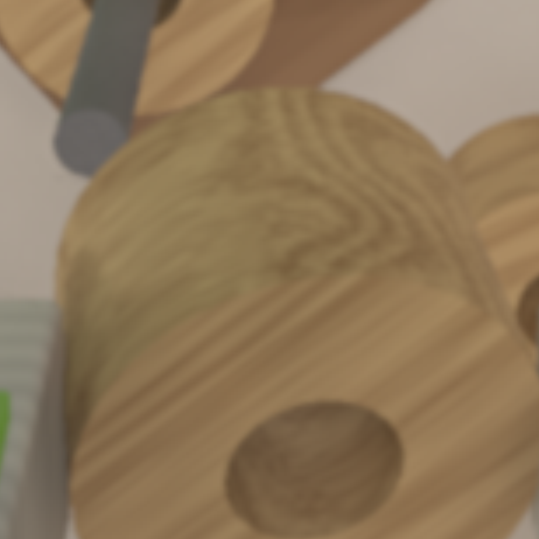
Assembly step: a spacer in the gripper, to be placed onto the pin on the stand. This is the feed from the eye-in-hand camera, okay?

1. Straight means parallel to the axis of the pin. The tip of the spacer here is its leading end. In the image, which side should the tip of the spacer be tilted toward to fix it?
Right

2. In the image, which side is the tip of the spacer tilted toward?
Left

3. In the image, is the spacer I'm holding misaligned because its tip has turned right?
No

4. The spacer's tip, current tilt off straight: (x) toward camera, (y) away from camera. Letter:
x

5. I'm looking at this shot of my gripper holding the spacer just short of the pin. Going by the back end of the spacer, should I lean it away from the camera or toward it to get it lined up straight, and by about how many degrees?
Toward the camera, 8°

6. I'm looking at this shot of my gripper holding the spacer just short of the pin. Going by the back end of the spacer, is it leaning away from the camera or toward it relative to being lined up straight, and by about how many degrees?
Away from the camera, 8°

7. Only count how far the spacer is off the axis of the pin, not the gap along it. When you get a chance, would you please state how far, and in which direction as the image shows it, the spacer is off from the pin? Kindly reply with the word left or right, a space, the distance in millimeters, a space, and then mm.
right 15.2 mm

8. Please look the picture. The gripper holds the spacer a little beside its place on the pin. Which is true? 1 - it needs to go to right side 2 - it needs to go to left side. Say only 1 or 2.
2

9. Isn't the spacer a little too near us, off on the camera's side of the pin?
Yes

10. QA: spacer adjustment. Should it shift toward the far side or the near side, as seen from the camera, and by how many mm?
Far side, 4.4 mm

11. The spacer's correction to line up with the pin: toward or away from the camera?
Away
